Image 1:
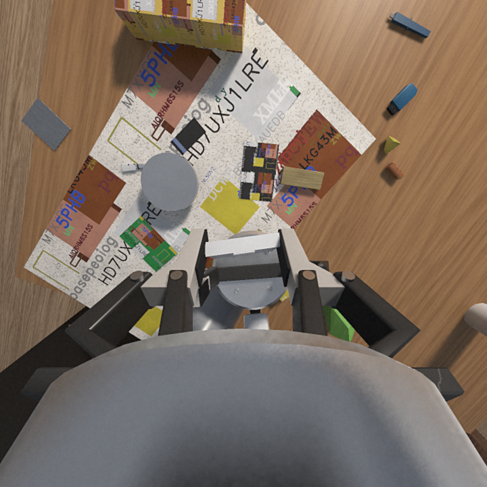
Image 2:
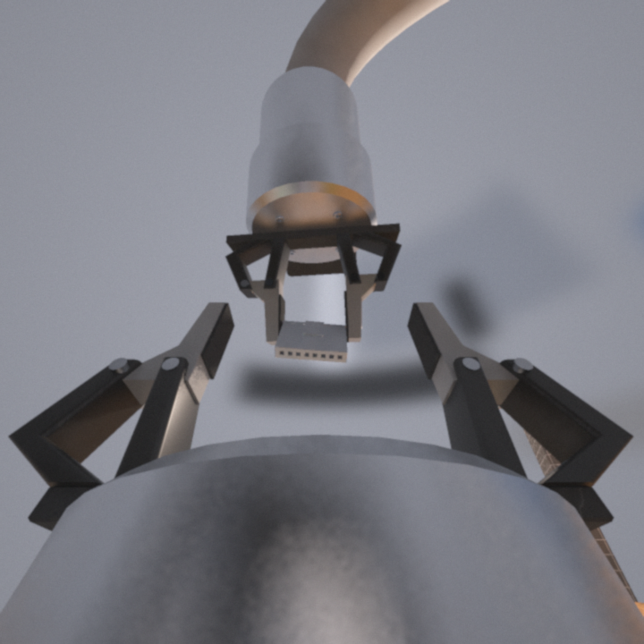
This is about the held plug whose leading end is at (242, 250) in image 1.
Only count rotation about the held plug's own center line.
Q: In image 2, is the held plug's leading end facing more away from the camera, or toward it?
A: toward

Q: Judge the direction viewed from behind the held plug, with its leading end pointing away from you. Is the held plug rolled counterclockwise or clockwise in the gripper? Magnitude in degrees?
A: 8 deg counterclockwise
